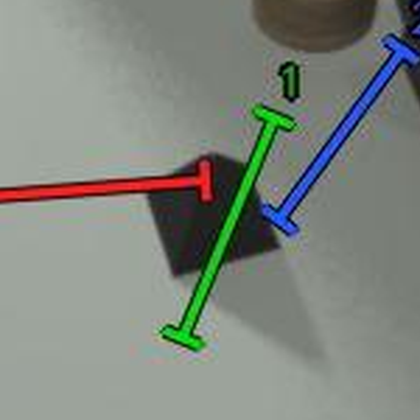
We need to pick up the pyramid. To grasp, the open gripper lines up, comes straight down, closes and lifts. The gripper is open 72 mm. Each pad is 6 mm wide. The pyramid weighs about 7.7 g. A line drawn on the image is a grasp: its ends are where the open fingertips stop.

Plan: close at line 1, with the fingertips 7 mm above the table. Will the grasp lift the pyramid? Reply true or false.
false
